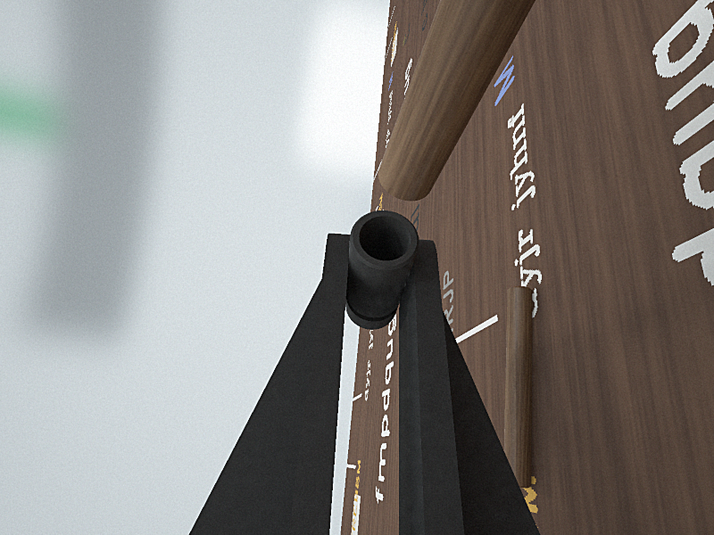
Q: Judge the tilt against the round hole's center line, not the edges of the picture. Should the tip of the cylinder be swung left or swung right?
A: It should be swung right.

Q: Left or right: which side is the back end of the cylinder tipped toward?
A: Right

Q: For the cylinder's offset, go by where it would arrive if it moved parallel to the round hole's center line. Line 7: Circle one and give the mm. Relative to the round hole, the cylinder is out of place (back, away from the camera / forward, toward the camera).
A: Back, away from the camera, 1.4 mm

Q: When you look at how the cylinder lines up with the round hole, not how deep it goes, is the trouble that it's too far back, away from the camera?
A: Yes

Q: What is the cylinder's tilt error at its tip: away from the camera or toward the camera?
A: The tip is off by 4° toward the camera.

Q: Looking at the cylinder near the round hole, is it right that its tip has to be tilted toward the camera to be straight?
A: No

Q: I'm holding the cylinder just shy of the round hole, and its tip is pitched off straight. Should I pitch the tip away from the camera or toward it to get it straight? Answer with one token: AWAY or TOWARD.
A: AWAY

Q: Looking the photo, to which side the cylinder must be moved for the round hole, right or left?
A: Left
